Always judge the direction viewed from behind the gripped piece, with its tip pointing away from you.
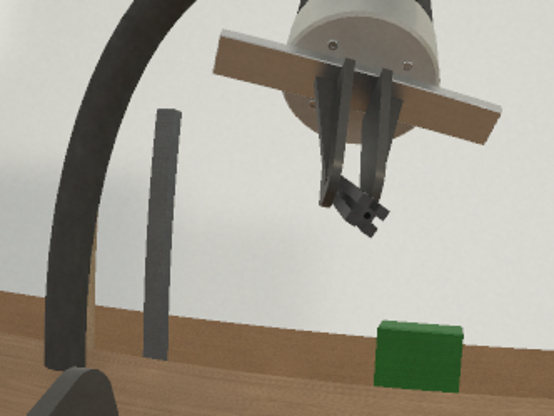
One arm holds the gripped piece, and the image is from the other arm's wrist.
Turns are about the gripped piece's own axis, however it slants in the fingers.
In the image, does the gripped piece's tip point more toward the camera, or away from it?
Toward
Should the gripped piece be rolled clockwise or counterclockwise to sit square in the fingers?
Clockwise
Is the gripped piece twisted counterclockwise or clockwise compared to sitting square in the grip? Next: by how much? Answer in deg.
21 deg counterclockwise
